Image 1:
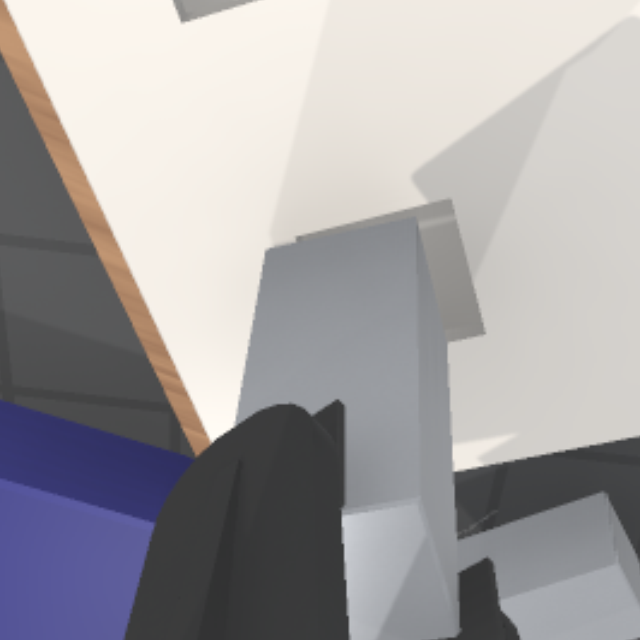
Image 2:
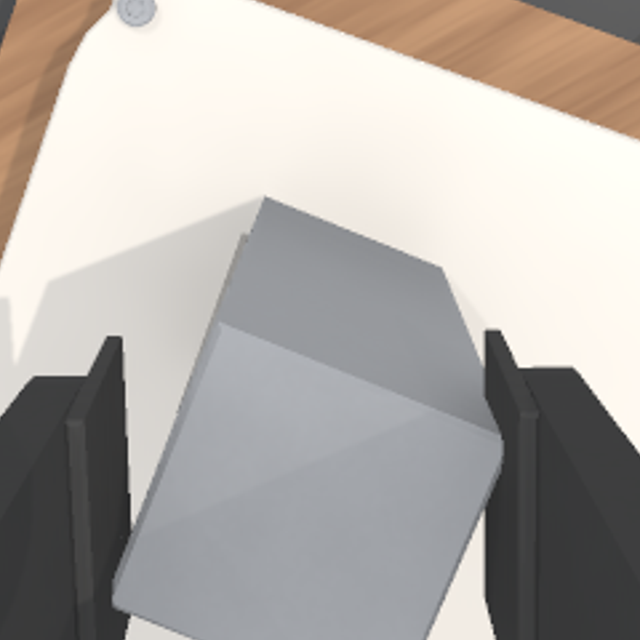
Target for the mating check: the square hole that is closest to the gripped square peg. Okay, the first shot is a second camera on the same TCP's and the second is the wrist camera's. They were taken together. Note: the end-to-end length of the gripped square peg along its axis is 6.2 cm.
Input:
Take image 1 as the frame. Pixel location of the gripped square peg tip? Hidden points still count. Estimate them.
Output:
x=359, y=296
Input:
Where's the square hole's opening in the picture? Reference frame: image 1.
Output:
x=393, y=286
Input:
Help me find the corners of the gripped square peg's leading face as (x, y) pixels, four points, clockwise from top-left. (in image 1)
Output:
x=269, y=249, x=413, y=218, x=443, y=340, x=310, y=366
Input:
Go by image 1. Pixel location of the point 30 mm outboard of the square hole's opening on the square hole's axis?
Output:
x=387, y=399
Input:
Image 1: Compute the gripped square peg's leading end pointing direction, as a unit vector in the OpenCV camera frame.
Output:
[0.04, -0.67, 0.74]
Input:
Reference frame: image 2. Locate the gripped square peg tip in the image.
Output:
x=317, y=317
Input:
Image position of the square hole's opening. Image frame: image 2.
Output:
x=301, y=356
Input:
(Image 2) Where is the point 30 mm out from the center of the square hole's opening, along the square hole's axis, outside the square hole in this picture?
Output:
x=305, y=441
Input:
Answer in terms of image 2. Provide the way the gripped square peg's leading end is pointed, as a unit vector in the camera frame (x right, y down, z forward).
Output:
[0.03, -0.10, 0.99]
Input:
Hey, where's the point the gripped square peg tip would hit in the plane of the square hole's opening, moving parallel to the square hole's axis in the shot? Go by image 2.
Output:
x=317, y=316
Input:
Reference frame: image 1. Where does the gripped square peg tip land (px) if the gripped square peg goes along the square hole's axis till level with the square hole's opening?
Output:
x=359, y=293
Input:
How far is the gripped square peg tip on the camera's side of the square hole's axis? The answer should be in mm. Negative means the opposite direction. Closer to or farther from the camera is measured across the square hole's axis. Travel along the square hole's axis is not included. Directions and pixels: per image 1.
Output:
-1.6
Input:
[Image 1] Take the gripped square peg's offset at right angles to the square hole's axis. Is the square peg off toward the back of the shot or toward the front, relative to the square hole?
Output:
Toward the back
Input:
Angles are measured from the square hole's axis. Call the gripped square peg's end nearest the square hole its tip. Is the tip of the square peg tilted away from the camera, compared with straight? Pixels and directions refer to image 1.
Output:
No
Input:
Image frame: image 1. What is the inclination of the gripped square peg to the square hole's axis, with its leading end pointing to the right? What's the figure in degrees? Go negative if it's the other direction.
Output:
-1
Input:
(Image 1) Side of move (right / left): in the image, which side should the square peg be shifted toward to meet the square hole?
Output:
Right
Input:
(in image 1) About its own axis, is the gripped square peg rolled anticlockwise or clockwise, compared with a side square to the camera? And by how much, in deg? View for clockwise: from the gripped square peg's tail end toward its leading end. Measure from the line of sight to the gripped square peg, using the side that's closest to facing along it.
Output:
17° anticlockwise
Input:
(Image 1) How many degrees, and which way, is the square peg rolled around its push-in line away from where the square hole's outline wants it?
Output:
2° clockwise.
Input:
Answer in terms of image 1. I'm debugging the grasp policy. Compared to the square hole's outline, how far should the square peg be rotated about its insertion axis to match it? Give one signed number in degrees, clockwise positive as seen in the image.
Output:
-2°
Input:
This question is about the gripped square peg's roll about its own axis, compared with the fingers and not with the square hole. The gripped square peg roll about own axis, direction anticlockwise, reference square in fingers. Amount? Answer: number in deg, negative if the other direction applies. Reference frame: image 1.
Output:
-23
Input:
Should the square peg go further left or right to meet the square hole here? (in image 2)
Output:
left
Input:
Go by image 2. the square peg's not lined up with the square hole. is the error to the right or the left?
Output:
to the right
